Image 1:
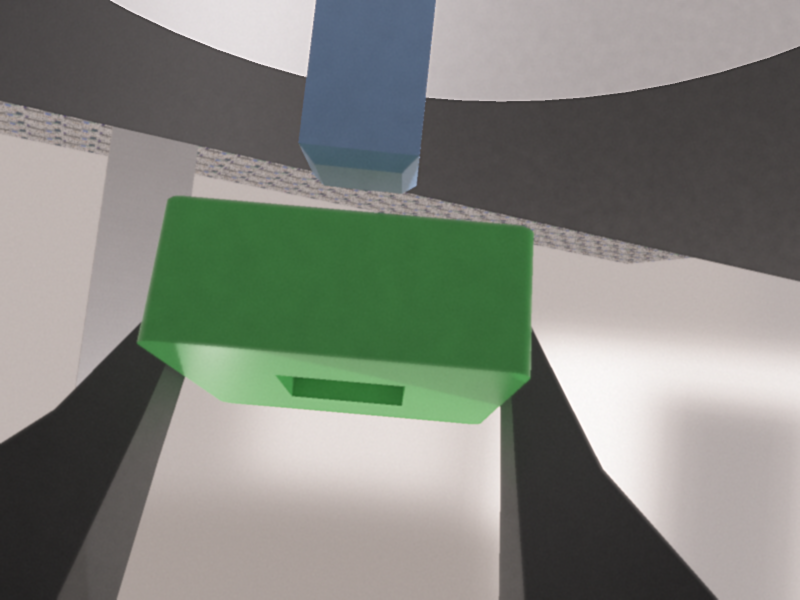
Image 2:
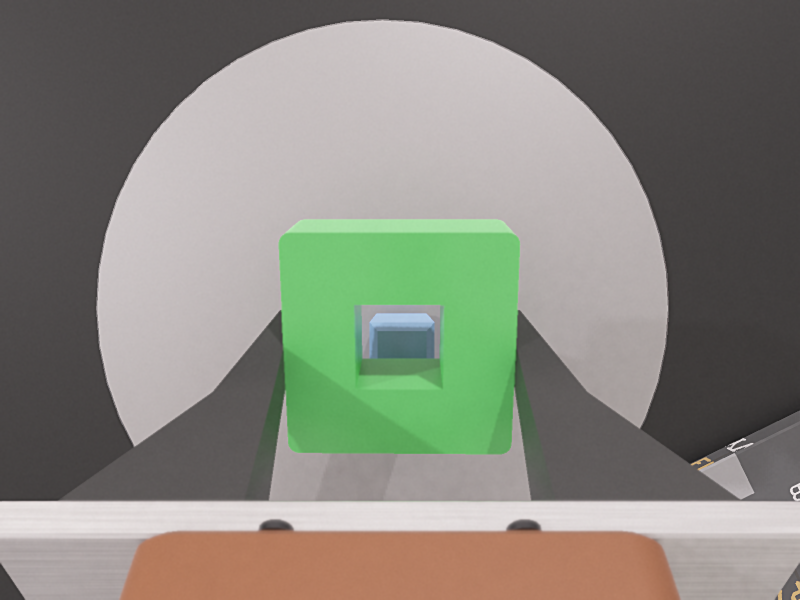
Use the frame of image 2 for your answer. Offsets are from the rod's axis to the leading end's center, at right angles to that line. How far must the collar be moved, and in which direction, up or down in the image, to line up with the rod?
8.7 mm down

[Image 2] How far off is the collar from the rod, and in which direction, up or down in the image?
8.7 mm up

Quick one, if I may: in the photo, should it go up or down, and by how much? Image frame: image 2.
Down, 8.7 mm

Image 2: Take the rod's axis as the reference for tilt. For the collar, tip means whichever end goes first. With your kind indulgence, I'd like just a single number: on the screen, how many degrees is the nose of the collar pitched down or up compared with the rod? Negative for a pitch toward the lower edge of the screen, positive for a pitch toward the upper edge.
+13.2°

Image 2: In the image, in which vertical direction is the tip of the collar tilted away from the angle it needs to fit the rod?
Up
